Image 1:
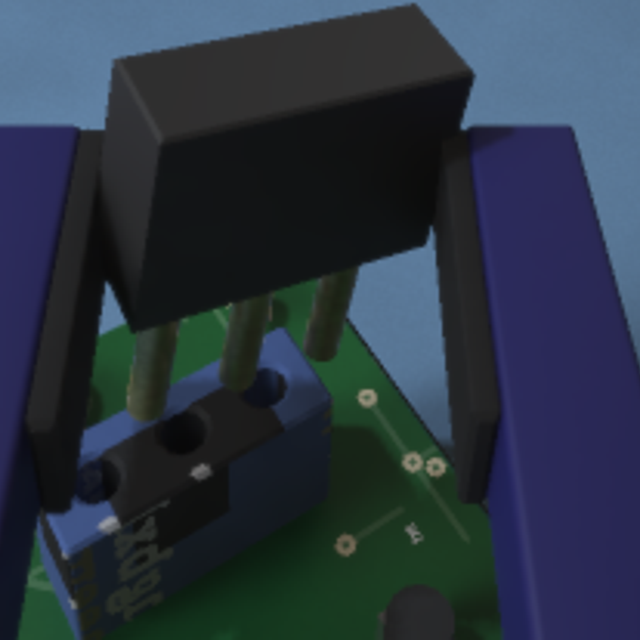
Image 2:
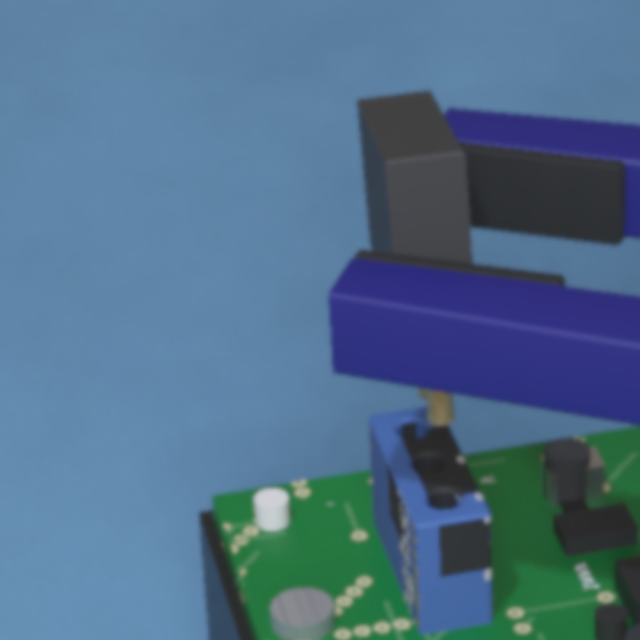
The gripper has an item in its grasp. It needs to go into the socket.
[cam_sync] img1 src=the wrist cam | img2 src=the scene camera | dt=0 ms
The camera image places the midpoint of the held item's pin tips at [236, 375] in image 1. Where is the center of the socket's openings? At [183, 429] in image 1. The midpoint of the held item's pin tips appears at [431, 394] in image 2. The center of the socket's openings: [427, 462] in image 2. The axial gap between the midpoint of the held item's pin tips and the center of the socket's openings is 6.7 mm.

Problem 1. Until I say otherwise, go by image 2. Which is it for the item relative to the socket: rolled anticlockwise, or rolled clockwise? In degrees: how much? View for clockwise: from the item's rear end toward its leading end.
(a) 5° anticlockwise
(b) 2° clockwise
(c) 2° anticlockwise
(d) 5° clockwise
d

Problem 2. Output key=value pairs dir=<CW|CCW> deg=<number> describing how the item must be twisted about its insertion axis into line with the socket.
dir=CCW deg=5

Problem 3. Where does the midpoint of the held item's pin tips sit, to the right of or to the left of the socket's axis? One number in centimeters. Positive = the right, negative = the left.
0.07

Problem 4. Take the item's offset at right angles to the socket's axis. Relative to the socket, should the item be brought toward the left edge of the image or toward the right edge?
It should be brought toward the left edge.

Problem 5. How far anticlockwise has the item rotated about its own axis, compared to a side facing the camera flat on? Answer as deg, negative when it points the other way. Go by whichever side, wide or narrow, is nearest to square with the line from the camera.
7

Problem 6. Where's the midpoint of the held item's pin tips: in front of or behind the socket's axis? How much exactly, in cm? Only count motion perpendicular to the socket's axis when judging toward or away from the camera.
Behind, 0.46 cm

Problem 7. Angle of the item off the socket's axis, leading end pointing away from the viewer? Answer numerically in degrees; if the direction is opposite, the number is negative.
-10

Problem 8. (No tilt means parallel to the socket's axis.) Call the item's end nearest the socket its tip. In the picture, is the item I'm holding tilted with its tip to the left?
No

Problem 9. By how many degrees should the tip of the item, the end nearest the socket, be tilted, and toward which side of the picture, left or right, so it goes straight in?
3° to the left

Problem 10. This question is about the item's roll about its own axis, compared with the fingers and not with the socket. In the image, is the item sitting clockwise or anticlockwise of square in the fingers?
anticlockwise

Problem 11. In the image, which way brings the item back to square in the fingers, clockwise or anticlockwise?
clockwise

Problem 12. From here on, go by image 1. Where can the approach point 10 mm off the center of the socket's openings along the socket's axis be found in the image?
[179, 360]

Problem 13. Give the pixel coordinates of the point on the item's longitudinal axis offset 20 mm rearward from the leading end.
[273, 201]

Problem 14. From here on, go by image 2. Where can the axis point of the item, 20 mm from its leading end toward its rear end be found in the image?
[418, 236]

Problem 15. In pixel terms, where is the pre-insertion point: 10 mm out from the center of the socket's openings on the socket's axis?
[425, 392]

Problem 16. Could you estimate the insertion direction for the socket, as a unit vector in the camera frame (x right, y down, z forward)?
[0.03, 0.78, 0.63]

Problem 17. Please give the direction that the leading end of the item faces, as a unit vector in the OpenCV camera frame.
[0.08, 0.87, 0.49]

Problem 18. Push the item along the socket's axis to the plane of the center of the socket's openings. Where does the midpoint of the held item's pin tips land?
[432, 441]

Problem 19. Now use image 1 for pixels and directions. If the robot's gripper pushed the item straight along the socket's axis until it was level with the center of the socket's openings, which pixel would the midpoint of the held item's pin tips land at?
[237, 420]
